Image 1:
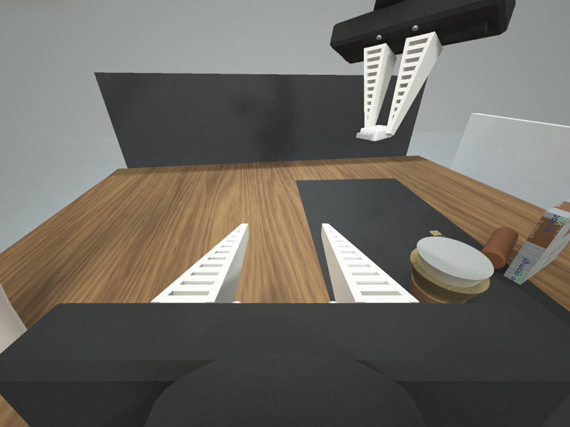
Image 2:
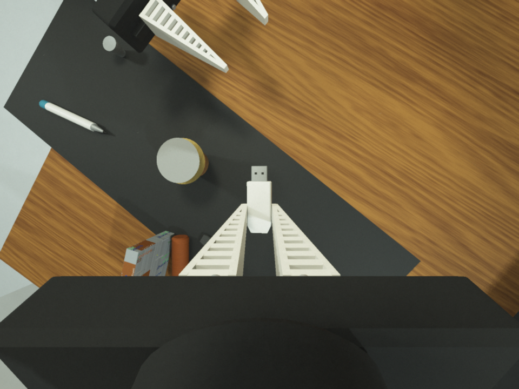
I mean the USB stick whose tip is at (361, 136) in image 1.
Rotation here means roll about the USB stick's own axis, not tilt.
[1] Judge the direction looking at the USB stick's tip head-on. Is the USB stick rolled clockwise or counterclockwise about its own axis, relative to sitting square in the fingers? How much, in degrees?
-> 6° clockwise
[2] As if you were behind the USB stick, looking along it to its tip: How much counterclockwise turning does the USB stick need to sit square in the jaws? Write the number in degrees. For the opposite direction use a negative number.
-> -6
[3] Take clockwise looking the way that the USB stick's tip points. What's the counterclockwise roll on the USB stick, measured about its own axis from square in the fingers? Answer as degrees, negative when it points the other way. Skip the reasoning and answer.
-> +6
